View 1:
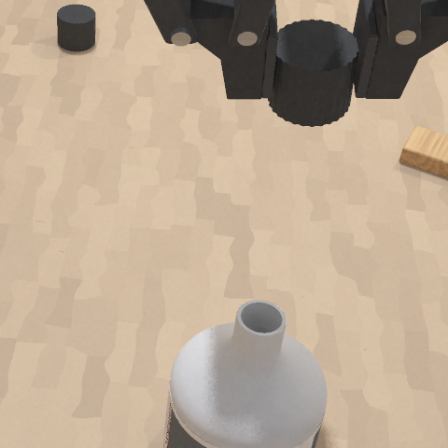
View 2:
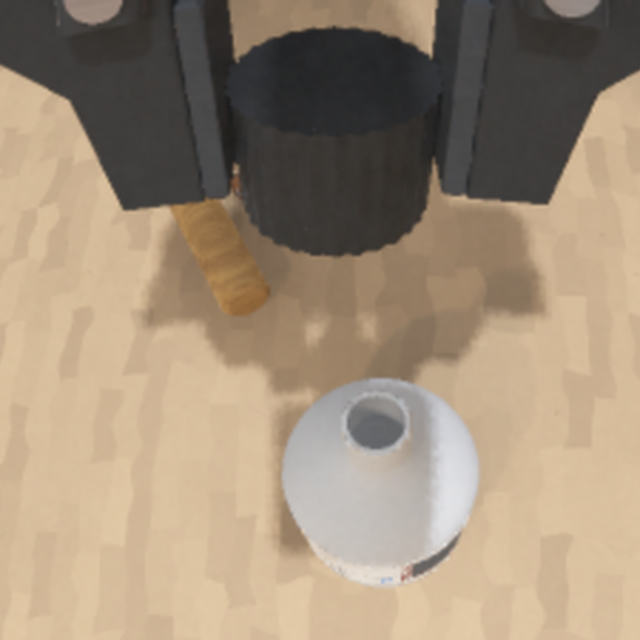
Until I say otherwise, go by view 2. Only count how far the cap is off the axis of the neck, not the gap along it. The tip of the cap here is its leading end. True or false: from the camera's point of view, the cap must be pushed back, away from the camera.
True
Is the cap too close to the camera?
Yes.
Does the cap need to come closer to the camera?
No.
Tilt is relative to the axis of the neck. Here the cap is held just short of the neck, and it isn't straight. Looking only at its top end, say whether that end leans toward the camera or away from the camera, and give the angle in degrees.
Away from the camera, 5°
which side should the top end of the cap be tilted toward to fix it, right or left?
left
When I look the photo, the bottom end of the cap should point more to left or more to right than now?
right
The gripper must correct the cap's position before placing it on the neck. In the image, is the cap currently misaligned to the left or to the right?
To the left
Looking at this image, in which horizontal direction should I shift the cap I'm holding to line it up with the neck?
To the right.
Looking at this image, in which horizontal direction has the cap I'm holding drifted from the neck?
To the left.
